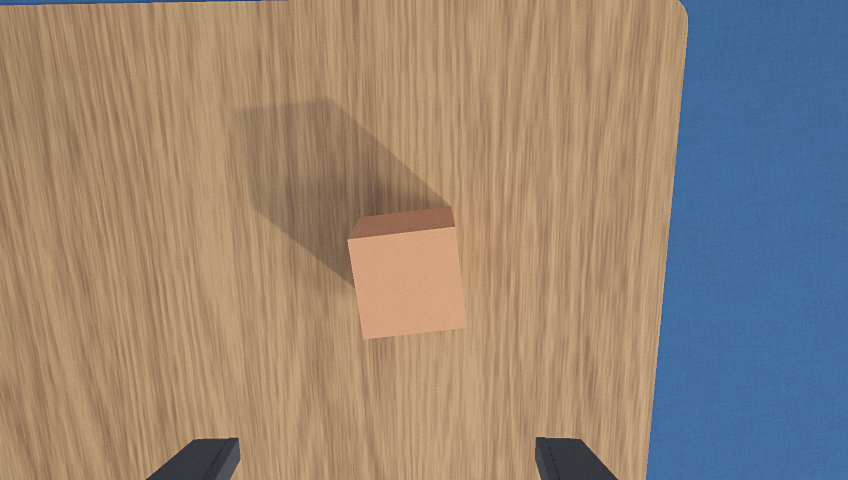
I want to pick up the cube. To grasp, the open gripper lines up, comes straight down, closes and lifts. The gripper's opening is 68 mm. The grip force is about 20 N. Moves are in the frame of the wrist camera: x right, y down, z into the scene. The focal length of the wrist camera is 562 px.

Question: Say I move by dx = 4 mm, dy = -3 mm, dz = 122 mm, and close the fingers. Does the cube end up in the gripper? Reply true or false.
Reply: false

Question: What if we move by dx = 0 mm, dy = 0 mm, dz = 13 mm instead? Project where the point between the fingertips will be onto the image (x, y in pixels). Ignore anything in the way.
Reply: (390, 427)

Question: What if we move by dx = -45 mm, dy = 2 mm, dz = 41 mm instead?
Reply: (247, 405)

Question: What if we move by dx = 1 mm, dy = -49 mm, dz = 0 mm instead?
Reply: (390, 235)

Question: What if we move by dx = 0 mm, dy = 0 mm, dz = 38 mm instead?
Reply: (395, 400)

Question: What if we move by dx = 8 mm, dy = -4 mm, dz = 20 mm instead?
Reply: (422, 405)

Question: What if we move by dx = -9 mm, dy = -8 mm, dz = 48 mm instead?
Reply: (368, 366)

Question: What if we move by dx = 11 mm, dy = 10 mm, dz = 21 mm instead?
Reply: (434, 456)

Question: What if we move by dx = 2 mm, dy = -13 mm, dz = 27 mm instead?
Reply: (401, 365)
